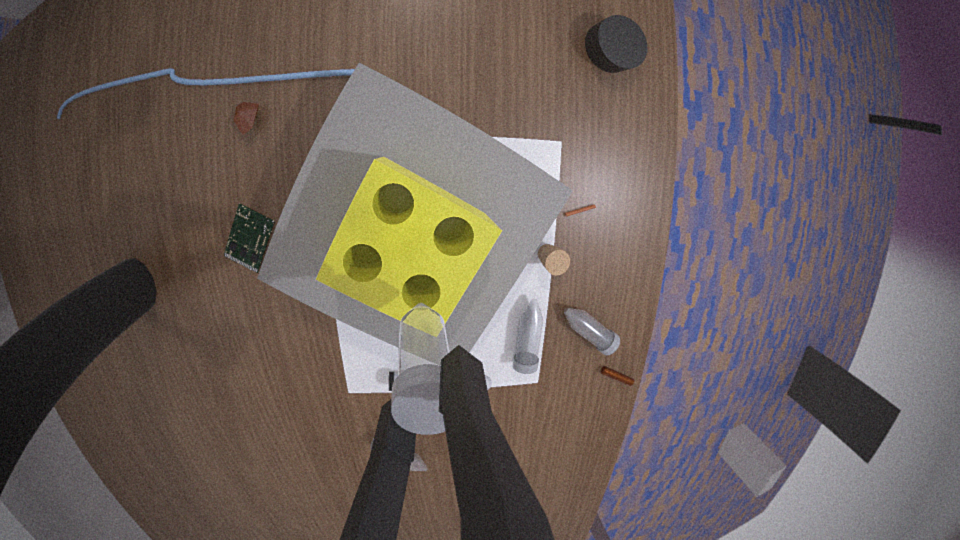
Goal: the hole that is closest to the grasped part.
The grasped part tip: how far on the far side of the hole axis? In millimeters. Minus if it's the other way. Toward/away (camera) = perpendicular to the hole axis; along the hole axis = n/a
1
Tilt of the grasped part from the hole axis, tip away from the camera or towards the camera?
towards
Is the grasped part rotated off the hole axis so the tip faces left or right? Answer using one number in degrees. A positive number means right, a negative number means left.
-1
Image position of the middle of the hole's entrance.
(421, 292)
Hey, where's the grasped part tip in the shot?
(421, 307)
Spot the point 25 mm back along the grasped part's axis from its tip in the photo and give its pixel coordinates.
(422, 330)
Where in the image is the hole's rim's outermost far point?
(421, 310)
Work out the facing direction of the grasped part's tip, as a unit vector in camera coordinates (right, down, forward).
[-0.17, -0.39, 0.90]
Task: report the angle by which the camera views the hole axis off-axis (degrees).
23
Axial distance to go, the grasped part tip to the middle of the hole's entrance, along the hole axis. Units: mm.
21 mm
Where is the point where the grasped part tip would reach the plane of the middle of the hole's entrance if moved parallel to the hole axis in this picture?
(420, 293)
